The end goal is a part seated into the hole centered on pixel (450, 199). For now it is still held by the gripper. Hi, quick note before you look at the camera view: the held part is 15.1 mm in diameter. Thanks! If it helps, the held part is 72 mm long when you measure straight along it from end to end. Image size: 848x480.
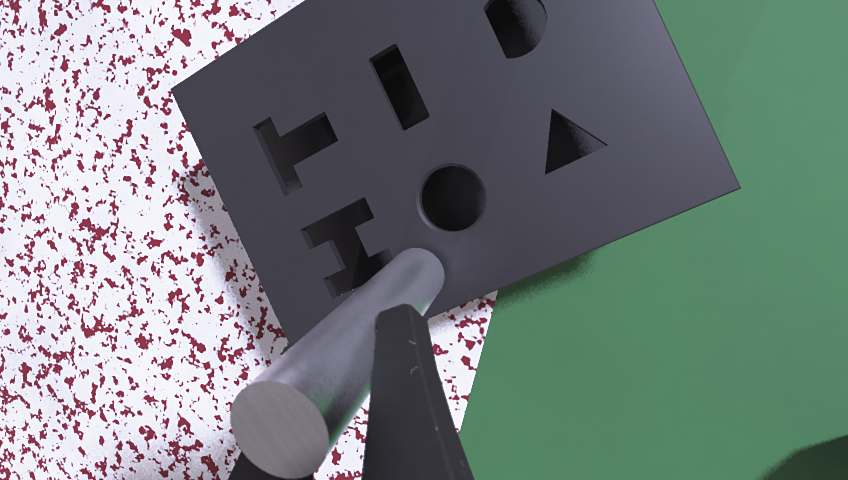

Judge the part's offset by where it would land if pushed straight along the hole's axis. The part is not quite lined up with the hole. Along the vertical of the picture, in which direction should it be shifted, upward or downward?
Upward
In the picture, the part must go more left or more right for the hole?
More right
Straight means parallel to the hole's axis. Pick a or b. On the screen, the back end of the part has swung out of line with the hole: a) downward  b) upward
a
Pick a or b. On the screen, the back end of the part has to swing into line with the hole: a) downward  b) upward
b
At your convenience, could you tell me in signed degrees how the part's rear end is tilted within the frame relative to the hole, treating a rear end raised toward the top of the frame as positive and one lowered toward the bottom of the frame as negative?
-7°
